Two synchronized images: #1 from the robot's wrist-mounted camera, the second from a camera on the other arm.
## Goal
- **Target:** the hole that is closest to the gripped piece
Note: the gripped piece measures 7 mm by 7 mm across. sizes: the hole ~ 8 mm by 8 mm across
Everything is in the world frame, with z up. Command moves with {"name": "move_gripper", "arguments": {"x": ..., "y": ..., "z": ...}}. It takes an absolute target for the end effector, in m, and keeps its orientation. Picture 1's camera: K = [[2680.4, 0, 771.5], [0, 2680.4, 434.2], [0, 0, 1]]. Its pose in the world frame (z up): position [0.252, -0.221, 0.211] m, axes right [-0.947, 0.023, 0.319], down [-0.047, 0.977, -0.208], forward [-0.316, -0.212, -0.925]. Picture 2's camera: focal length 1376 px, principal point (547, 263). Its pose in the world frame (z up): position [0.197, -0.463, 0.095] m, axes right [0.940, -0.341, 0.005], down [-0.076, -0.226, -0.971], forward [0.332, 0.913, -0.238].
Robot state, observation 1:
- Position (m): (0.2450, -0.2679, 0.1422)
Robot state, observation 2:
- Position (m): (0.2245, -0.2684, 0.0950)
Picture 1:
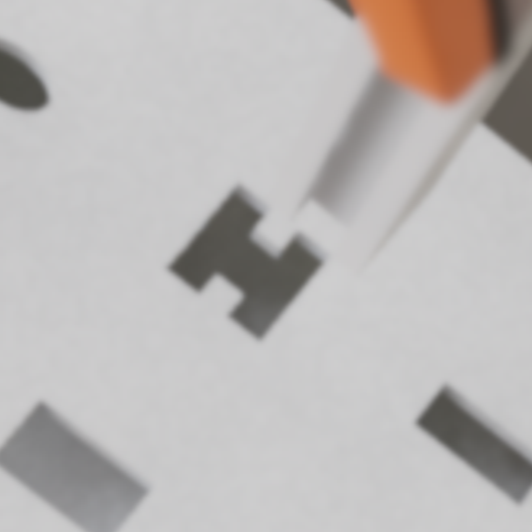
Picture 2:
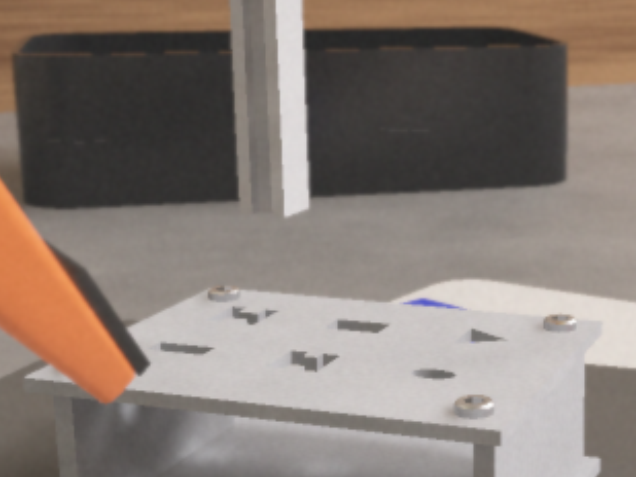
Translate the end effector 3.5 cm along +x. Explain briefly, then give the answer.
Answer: Now at (0.2245, -0.2684, 0.0950)
Move by (0.0350, 0.0000, 0.0000)
x: 0.2245 + 0.0350 = 0.2595
y: -0.2684 + 0.0000 = -0.2684
z: 0.0950 + 0.0000 = 0.0950
So: {"name": "move_gripper", "arguments": {"x": 0.2595, "y": -0.2684, "z": 0.0950}}
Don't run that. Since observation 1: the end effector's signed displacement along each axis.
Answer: (-0.0205, -0.0005, -0.0472)
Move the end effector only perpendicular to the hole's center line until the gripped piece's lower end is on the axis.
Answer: {"name": "move_gripper", "arguments": {"x": 0.2274, "y": -0.2703, "z": 0.0950}}
